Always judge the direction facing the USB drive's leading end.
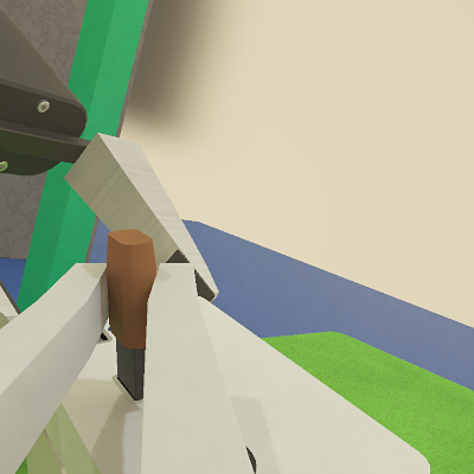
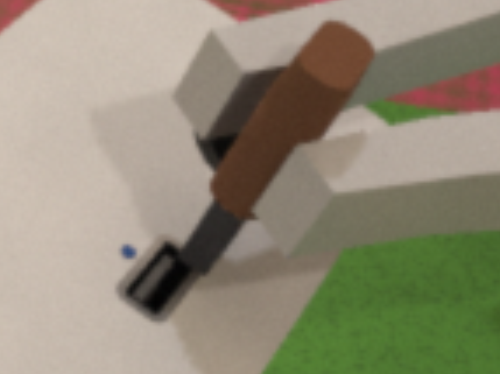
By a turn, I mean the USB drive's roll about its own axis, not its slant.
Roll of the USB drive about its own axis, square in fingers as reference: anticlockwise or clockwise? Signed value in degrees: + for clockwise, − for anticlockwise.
28.6
